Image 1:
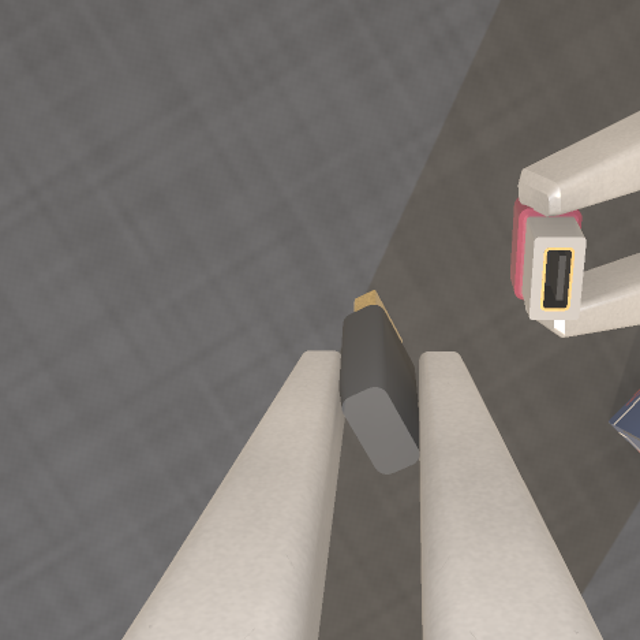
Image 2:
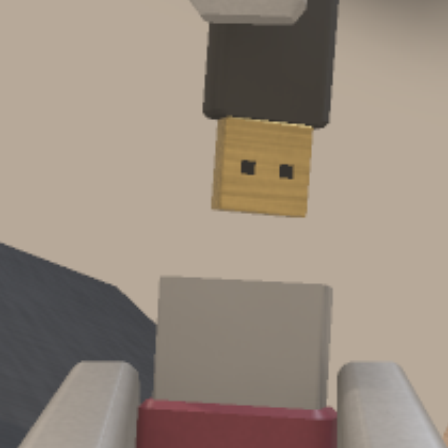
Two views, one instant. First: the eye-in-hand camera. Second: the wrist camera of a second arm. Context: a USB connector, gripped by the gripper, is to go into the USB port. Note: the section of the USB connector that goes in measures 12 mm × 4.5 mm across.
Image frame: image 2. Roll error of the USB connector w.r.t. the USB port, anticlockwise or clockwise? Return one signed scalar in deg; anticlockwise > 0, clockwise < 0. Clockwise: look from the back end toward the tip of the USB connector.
26
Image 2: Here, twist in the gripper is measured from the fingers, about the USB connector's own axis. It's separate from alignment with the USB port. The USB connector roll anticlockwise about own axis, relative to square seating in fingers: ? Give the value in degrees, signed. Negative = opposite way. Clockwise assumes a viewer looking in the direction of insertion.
26
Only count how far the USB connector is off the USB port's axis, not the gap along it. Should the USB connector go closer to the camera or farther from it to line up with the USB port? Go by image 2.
Closer
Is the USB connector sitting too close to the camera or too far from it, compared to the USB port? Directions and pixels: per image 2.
Too far
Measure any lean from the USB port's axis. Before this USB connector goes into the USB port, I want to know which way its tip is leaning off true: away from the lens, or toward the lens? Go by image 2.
Away from the lens
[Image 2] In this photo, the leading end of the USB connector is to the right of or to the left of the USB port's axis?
right
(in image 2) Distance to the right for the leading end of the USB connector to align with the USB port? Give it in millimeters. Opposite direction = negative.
-0.7
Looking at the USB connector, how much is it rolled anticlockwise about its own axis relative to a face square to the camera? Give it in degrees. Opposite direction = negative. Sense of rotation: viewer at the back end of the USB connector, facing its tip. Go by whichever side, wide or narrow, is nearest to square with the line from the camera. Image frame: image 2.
18
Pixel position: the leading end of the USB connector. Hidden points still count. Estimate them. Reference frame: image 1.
[378, 319]
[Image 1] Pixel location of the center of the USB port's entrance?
[557, 279]
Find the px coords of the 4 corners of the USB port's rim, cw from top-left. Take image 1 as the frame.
[547, 250], [572, 250], [566, 308], [542, 308]
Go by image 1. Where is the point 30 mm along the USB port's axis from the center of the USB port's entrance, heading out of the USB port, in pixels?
[583, 345]
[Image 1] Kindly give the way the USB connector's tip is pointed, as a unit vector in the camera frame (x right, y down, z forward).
[-0.01, -0.42, 0.91]
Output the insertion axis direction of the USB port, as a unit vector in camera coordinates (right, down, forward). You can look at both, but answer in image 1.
[0.02, -0.44, 0.90]
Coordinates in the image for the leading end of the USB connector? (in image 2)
[258, 213]
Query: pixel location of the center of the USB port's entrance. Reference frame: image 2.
[248, 282]
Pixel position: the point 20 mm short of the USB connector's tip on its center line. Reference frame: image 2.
[270, 61]
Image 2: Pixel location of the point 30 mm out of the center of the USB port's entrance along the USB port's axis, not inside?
[264, 3]
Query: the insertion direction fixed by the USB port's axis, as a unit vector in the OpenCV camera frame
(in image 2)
[-0.06, 1.00, 0.00]
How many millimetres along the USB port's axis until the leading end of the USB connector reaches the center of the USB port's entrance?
10.4 mm
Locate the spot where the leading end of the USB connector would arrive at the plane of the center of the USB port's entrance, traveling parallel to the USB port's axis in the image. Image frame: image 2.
[254, 292]
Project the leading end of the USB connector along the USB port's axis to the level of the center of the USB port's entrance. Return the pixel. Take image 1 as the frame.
[379, 298]
